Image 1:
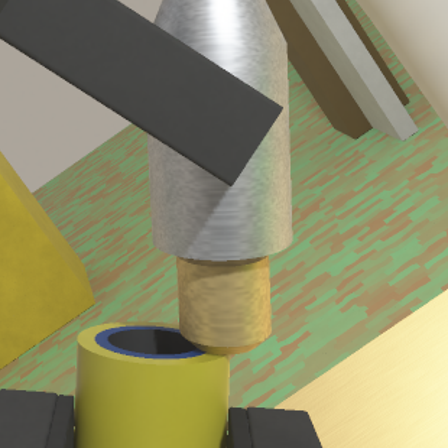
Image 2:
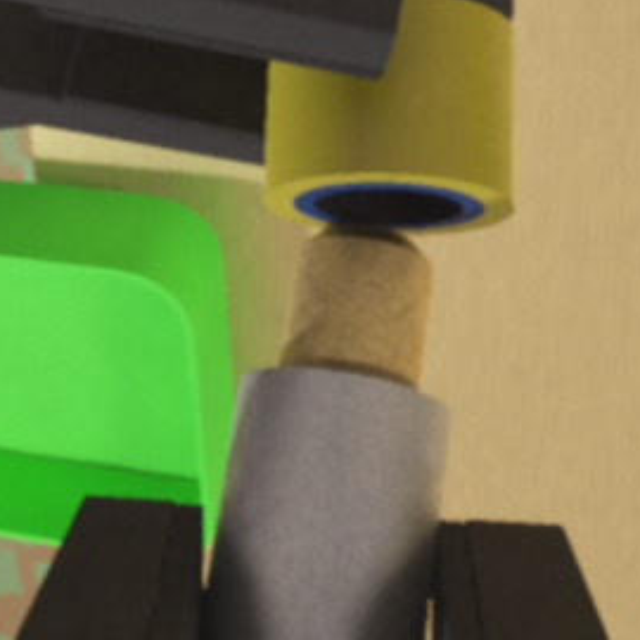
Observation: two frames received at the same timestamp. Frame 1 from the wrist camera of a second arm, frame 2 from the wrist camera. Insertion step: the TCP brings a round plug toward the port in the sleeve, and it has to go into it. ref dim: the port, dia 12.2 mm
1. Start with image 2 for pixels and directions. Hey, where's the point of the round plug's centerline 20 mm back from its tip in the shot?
[335, 469]
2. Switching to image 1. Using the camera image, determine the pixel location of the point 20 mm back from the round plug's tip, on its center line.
[219, 193]
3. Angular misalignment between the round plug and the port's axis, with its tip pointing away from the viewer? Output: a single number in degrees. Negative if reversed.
+7
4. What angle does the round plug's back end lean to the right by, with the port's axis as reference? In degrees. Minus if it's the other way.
-5
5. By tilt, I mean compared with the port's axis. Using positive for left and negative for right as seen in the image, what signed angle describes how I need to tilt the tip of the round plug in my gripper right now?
5°
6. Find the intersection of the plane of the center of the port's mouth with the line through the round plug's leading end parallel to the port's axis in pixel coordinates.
[225, 347]
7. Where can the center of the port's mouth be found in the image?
[153, 341]
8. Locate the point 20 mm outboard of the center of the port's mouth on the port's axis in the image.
[158, 192]
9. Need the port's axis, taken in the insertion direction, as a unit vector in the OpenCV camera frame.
[-0.03, 1.00, 0.04]
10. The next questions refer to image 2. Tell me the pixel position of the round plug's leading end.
[368, 241]
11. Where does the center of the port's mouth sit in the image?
[387, 206]
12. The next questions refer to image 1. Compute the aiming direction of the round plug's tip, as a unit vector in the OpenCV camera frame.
[0.06, 0.99, 0.15]
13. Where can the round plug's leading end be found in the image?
[225, 342]
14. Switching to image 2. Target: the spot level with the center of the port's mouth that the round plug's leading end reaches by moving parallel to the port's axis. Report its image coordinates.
[368, 232]
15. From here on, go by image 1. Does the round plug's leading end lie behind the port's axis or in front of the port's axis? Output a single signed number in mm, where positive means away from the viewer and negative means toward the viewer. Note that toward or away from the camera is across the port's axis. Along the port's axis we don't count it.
0
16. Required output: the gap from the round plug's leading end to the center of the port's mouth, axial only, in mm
1
